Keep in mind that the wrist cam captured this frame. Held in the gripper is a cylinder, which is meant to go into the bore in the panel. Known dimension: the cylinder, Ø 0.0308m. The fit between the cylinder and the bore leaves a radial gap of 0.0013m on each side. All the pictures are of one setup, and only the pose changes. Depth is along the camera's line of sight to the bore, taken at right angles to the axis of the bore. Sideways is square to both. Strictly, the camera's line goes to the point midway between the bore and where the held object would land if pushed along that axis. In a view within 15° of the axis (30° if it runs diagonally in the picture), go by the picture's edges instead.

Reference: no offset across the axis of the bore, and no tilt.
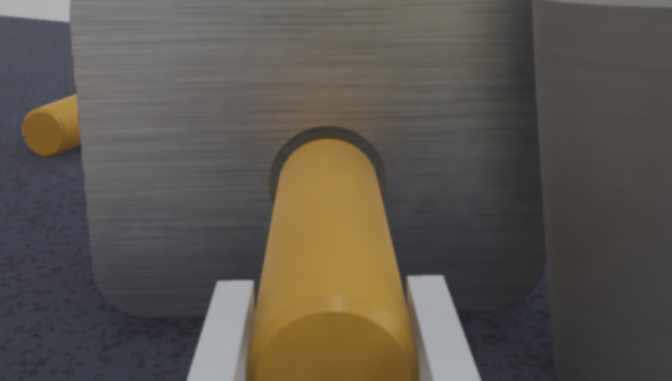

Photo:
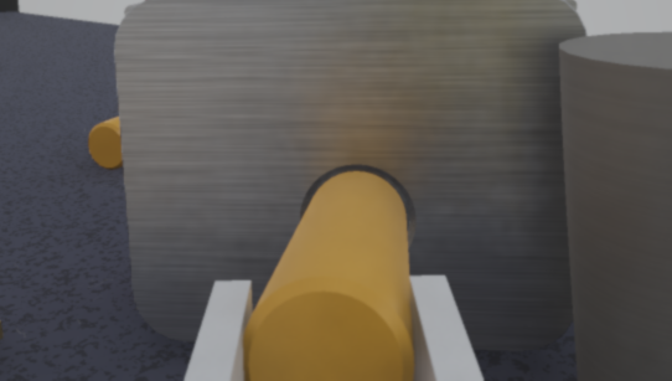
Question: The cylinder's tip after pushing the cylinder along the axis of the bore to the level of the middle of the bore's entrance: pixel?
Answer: (358, 213)
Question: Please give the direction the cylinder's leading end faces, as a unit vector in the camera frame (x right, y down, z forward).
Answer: [0.09, -0.06, 0.99]

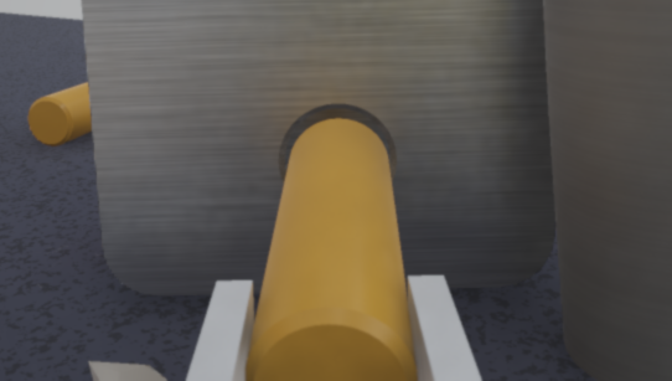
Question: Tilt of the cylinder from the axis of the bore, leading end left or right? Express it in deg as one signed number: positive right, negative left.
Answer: 2
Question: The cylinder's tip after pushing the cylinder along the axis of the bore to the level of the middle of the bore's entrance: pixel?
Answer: (338, 160)
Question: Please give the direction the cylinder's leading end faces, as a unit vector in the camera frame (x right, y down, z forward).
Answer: [0.02, -0.27, 0.96]

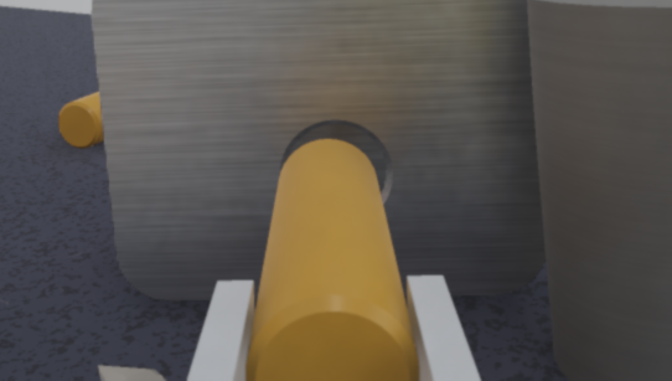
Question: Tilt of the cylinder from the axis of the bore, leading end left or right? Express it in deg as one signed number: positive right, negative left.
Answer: -3
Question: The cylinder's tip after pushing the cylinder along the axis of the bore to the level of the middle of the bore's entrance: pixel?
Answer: (329, 171)
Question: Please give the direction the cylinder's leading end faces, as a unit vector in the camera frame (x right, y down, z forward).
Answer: [-0.01, -0.19, 0.98]

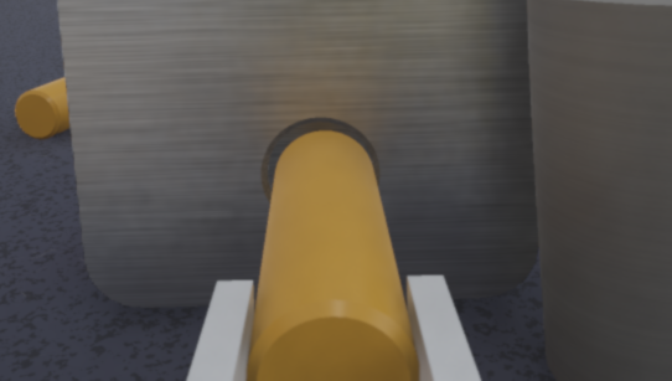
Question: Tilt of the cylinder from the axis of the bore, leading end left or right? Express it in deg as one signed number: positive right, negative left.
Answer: 0
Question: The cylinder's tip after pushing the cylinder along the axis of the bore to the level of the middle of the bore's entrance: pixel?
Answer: (324, 175)
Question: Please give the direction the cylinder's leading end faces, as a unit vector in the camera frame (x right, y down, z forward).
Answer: [-0.02, -0.22, 0.98]

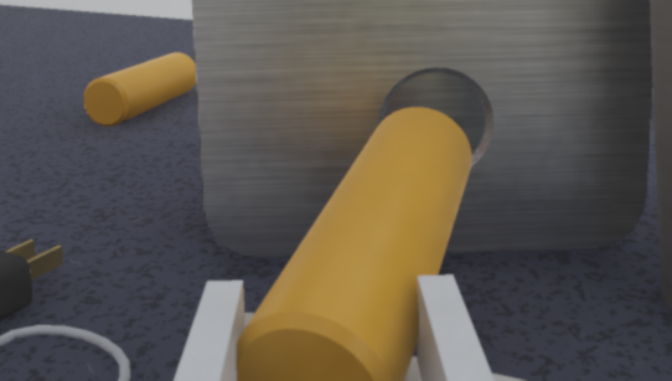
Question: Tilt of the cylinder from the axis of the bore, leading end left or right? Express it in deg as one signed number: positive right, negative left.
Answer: 20
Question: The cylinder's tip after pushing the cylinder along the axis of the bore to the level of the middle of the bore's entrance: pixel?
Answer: (415, 138)
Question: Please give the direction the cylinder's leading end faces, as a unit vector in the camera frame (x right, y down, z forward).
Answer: [0.30, -0.31, 0.90]

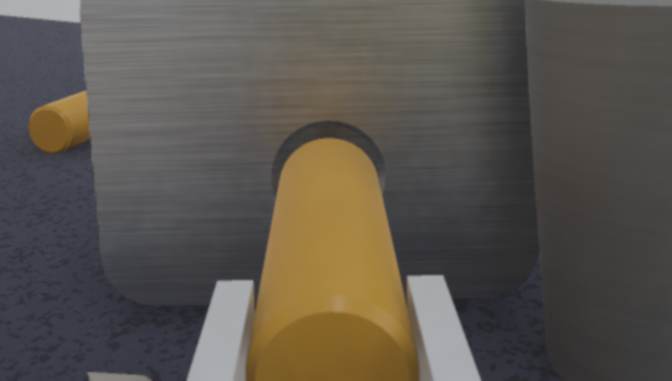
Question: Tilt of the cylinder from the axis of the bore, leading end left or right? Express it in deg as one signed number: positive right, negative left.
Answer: 0
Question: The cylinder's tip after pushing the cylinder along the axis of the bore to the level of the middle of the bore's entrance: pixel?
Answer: (328, 174)
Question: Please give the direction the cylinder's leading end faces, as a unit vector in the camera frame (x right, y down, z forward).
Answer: [-0.01, -0.19, 0.98]

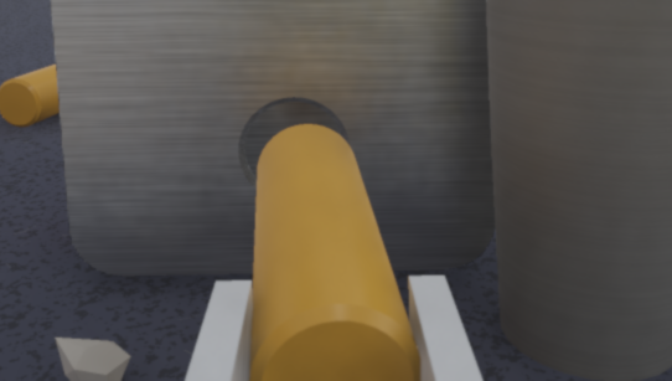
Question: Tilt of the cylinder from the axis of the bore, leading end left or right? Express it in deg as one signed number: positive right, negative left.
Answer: -2
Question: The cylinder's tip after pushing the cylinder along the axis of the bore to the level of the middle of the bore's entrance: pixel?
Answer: (306, 151)
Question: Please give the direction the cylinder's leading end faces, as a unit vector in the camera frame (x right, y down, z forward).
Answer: [-0.08, -0.25, 0.97]
